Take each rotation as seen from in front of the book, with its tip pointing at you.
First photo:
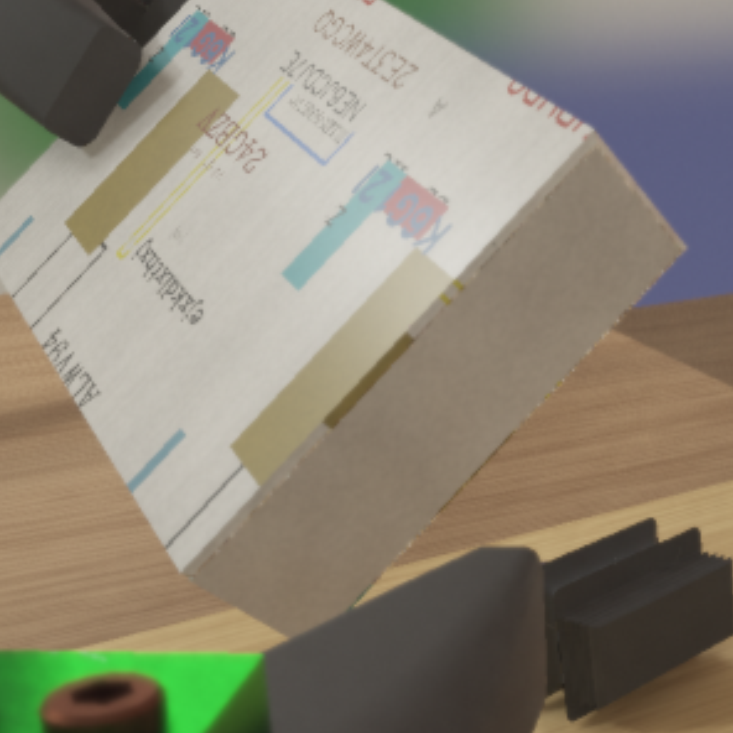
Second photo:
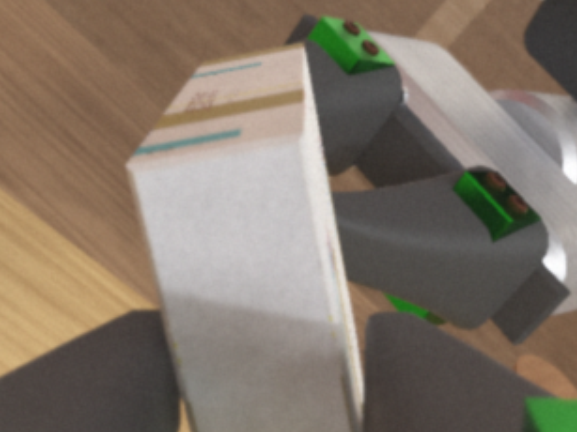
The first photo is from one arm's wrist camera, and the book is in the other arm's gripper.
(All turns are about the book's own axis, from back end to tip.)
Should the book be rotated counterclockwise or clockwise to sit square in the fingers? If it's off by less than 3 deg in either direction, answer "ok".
Counterclockwise
